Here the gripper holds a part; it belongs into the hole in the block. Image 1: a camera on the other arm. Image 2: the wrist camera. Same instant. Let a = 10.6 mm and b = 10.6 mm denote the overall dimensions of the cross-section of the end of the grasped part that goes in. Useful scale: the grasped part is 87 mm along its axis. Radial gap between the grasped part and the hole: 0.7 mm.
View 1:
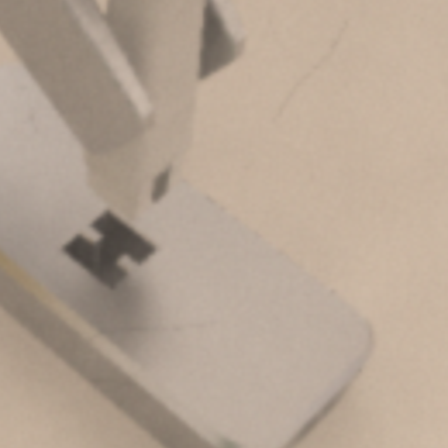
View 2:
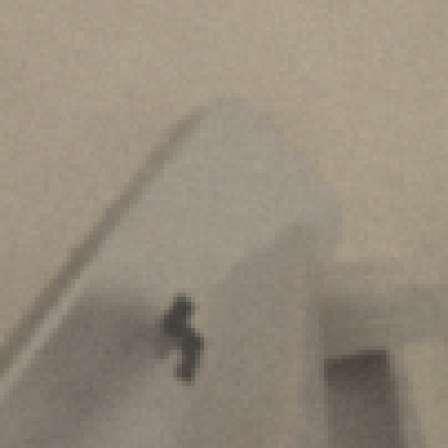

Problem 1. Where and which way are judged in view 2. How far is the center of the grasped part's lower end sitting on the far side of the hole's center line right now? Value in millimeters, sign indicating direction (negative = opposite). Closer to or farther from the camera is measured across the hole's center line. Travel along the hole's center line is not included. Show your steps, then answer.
View 2: tip at [217, 320], hole at [188, 340]
View 1: tip at [131, 196], hole at [109, 247]
Let g be the gap along the axis, d the offset away from view 2's camera, and s the offset downward in view 2
s ≈ -2.6 mm
In view 2 it looks 5.1 mm out along the axis: 0.55 g + 0.84 d + 0.01 s = 5.1
In view 1 it looks 8.2 mm out along the axis: 0.63 g - 0.76 d - 0.16 s = 8.2
Solving: g = 11.0 mm, d = -1.1 mm
=> -1.1
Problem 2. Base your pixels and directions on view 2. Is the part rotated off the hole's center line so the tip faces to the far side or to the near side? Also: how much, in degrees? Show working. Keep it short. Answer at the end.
If it were straight, the part would be seen about 35° from end-on
It's seen about 33° from end-on
Its back end leans 35 - 33 = 2° to the near side, so its tip points to the far side
=> Far side, 2°
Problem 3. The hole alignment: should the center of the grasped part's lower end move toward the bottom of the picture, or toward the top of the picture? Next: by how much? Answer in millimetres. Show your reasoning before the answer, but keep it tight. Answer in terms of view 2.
Tip at [217, 320], hole at [188, 340]
Gap along the axis ≈ 11.0 mm
Pushed straight in, it lands at [181, 325]
Its miss has a component of 15.2 px toward the top of the picture
Scale that way ≈ 5.87 px/mm
Offset = 15.2 / 5.87 = 2.6 mm
=> Down, 2.6 mm
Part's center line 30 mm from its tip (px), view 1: [152, 28]
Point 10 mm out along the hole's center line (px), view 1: [115, 206]
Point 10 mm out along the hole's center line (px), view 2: [221, 335]
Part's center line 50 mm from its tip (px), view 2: [439, 297]
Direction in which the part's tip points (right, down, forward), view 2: [-0.62, 0.15, 0.77]
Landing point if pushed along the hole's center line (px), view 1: [123, 241]
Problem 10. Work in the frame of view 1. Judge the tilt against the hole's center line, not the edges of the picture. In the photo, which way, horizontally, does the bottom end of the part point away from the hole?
Right
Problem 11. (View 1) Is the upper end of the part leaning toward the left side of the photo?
Yes
